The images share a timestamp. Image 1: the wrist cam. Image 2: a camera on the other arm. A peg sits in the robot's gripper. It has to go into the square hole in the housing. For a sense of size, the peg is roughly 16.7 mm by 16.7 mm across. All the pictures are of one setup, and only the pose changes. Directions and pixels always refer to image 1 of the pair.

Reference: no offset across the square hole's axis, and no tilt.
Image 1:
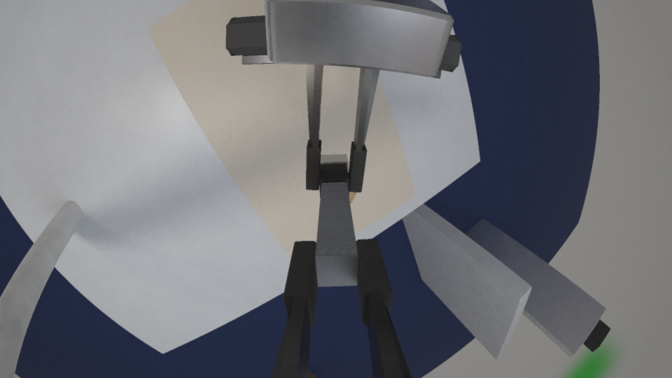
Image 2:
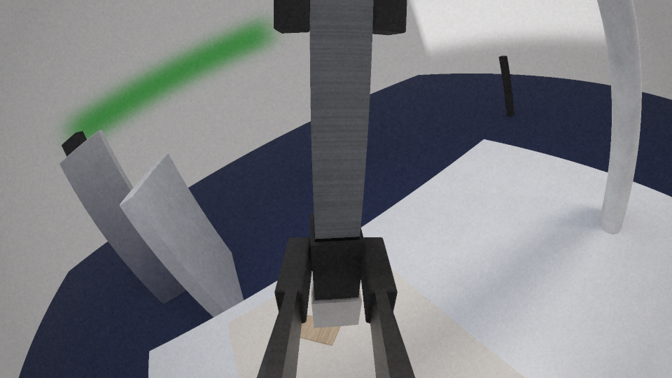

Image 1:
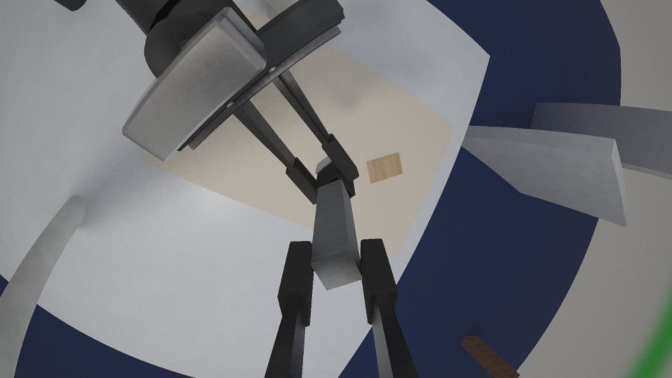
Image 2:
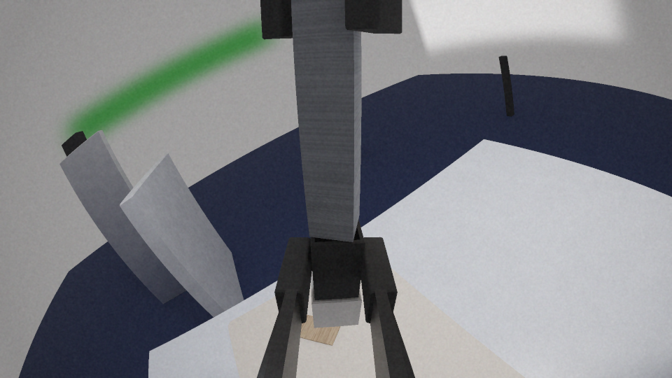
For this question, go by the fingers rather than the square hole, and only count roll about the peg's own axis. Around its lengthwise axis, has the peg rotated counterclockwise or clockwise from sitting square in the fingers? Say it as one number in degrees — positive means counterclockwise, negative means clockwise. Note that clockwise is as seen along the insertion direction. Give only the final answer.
21
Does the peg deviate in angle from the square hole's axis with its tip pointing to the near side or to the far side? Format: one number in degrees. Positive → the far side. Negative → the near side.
1
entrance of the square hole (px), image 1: [334, 193]

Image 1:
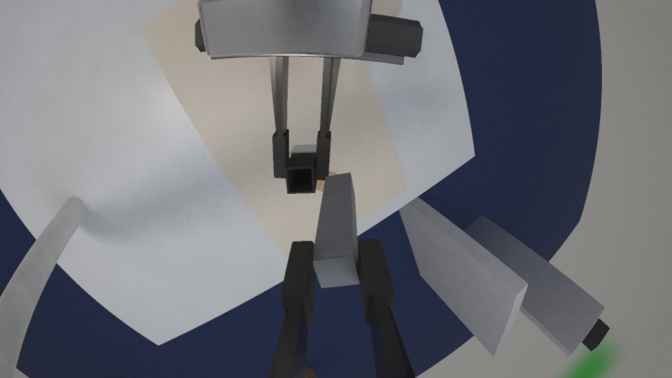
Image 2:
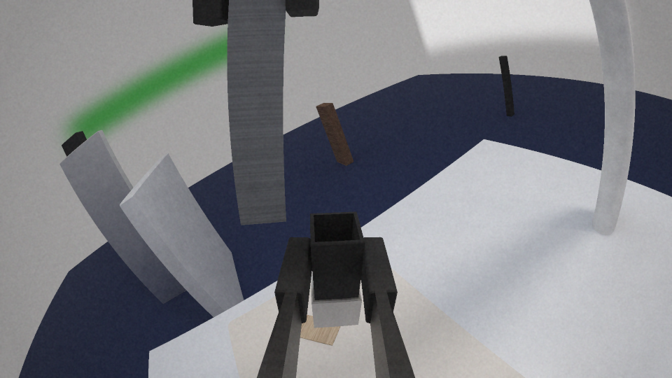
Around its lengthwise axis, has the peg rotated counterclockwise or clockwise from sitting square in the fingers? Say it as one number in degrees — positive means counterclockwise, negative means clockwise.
10
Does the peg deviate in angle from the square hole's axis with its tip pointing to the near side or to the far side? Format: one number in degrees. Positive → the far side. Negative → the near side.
-4
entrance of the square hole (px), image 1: [299, 180]

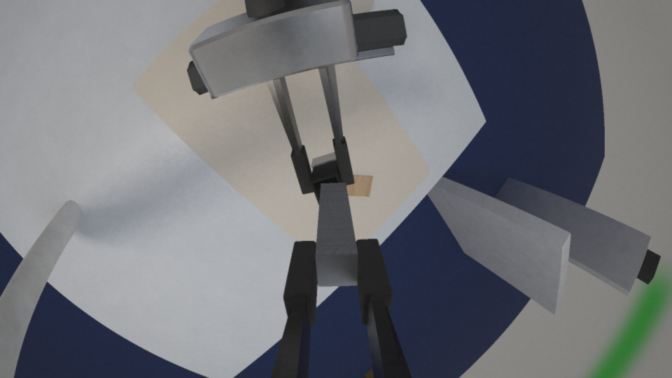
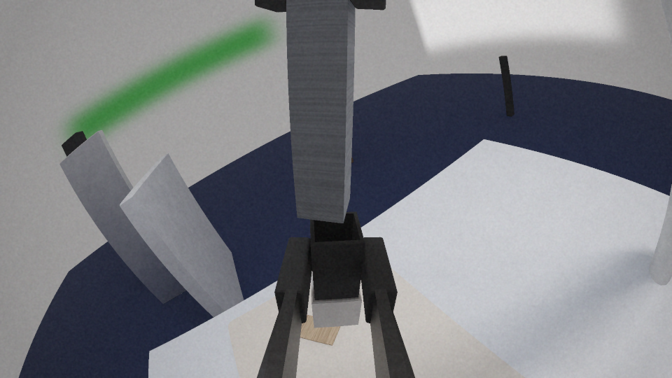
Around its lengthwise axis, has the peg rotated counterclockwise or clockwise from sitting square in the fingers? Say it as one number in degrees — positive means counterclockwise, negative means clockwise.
0
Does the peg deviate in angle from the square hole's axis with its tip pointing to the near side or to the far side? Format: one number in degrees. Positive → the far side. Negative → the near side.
0
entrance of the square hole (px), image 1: [328, 190]
